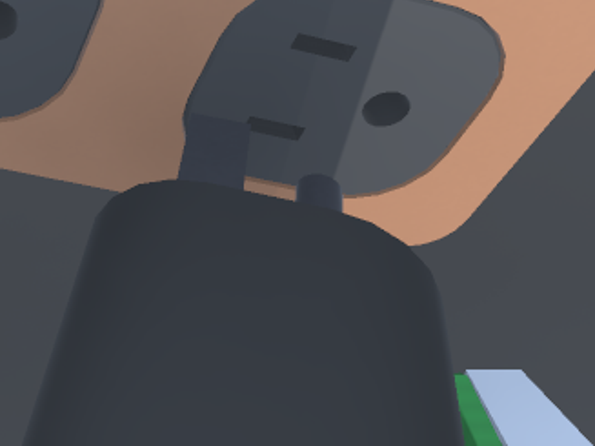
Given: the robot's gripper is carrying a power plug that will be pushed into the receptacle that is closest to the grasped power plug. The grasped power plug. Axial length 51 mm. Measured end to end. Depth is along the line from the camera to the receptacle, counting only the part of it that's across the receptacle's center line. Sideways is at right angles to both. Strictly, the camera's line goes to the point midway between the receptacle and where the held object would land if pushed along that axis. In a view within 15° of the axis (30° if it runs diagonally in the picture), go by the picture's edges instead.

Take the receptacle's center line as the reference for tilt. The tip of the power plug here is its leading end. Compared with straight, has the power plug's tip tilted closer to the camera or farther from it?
Farther from the camera.
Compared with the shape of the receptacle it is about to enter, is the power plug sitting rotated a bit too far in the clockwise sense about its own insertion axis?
No
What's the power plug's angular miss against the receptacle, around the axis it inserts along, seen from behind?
17 degrees counterclockwise
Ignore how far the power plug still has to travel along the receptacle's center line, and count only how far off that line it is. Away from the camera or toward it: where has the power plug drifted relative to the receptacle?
Away from it
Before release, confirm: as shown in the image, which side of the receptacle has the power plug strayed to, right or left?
Left
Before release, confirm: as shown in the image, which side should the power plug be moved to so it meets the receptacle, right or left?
Right
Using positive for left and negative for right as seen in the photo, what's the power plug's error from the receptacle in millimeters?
+10.7 mm
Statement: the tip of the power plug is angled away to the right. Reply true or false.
true
